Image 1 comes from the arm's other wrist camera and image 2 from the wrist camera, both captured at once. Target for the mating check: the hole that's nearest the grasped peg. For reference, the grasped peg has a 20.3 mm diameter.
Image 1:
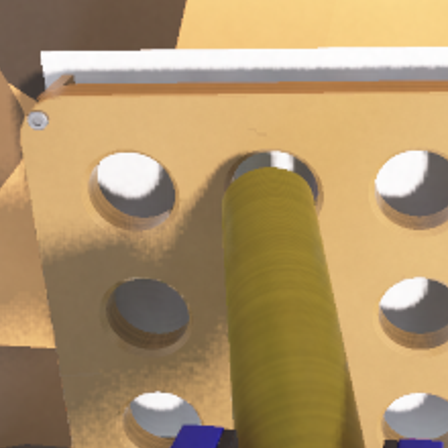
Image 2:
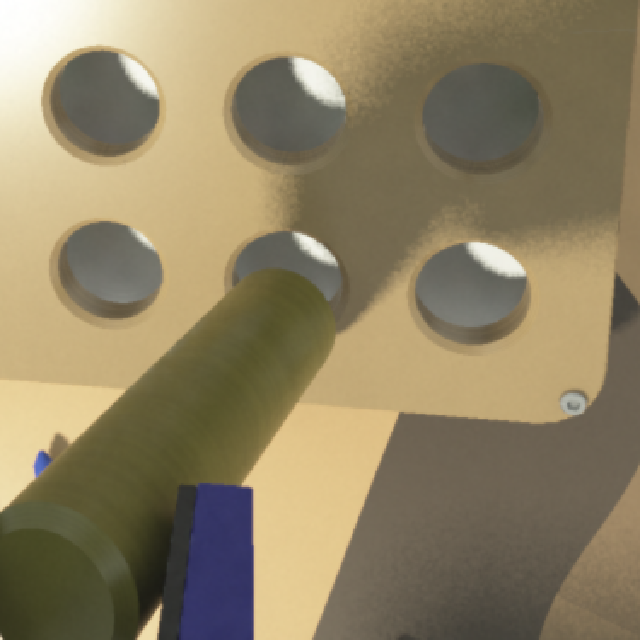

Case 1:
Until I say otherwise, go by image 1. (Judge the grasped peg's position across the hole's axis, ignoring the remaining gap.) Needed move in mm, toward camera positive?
-2 mm

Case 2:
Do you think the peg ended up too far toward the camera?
Yes

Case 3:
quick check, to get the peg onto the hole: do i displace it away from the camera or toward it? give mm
away from the camera, 2 mm

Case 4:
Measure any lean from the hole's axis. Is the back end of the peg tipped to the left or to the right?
right

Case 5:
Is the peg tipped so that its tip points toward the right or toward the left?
Its tip points toward the left.

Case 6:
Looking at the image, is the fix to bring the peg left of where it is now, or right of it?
The fix is to bring it right.

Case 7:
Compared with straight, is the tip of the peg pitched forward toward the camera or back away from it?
The tip is pitched forward toward the camera.

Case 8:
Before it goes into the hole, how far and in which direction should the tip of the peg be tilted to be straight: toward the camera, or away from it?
3° away from the camera
